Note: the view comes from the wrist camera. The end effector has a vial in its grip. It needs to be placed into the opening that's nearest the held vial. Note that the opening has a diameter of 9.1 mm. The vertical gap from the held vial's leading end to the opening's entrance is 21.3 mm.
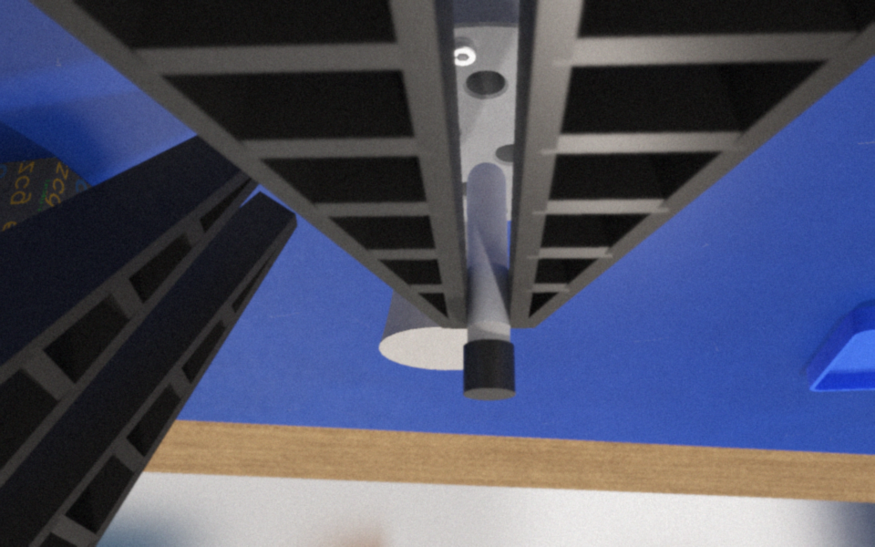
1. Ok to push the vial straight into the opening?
Yes. It's lined up and straight, so guide it straight in.
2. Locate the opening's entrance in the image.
(485, 85)
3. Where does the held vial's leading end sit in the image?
(486, 165)
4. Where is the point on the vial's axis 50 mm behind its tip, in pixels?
(489, 391)
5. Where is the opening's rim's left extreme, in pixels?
(465, 85)
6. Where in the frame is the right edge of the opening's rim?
(505, 84)
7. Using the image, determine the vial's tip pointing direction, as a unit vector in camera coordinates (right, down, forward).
[0.01, -0.93, 0.38]
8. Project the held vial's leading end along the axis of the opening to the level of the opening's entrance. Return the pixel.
(485, 85)
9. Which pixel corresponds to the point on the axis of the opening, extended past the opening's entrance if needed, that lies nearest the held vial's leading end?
(486, 165)
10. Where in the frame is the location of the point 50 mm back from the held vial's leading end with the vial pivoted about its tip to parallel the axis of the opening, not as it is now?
(487, 389)
